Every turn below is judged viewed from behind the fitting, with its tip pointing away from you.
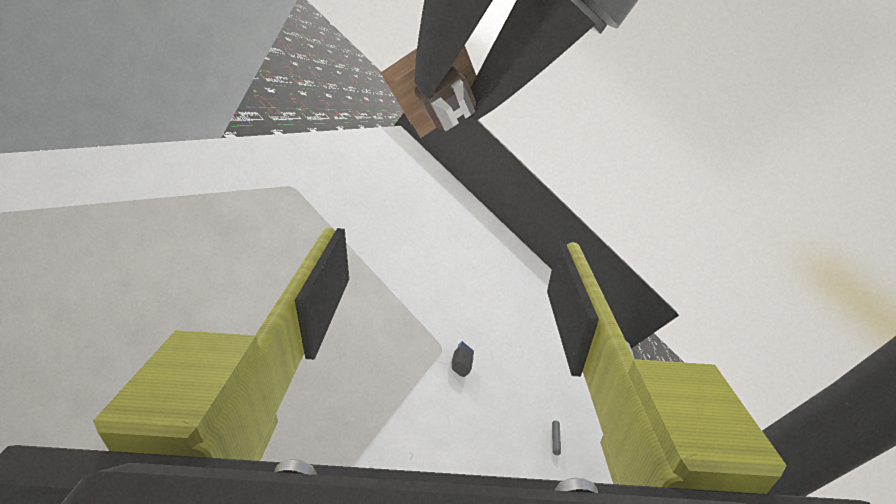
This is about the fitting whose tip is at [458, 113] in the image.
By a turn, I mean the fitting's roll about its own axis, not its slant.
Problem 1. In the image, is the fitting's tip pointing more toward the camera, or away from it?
Toward
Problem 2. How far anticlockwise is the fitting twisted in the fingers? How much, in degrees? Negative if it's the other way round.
31
